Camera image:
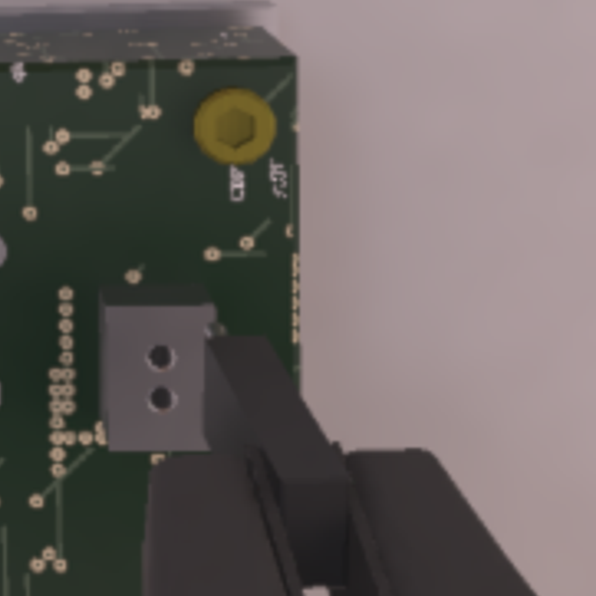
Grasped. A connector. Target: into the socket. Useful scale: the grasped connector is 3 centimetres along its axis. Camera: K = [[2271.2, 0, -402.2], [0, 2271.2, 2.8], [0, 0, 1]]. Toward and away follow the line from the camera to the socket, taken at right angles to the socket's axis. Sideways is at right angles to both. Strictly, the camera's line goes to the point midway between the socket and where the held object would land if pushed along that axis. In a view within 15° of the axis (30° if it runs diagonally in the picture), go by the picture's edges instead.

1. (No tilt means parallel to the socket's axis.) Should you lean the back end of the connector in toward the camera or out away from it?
toward
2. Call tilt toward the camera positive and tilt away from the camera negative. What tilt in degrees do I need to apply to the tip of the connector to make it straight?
-9°
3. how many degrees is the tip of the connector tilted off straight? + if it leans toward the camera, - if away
+9°
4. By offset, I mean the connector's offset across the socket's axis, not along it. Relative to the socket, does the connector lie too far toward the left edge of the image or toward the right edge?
It lies too far toward the right edge.
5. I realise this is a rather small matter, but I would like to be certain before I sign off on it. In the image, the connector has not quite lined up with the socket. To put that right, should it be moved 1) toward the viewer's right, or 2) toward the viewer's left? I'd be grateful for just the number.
2
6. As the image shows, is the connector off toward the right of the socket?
Yes
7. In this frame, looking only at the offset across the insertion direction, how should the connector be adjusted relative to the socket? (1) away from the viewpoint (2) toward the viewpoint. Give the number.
1
